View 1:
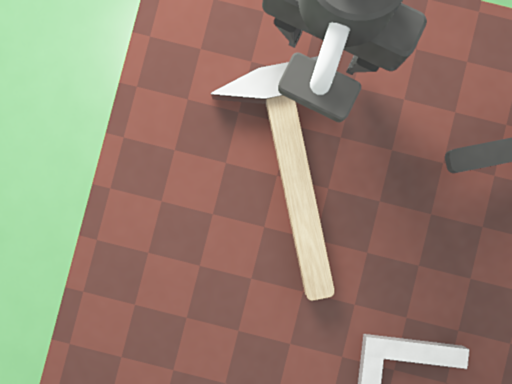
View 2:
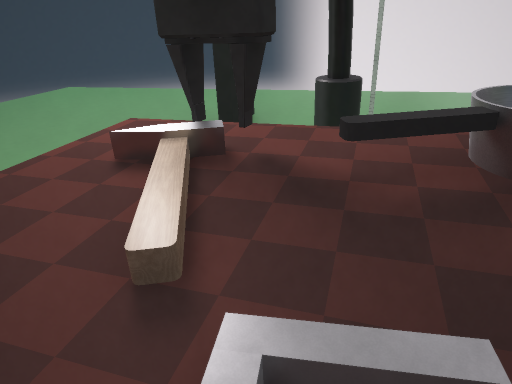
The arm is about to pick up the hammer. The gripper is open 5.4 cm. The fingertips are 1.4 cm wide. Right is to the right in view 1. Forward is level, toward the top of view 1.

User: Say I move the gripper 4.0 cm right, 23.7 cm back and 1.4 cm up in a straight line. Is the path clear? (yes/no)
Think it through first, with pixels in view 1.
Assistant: Path of the gripper's tip: [324, 52] to [370, 301]
Height above the table: 2.5 cm to 3.9 cm
After 1.3 cm, a finger hits the hammer at [296, 60].
Answer: no
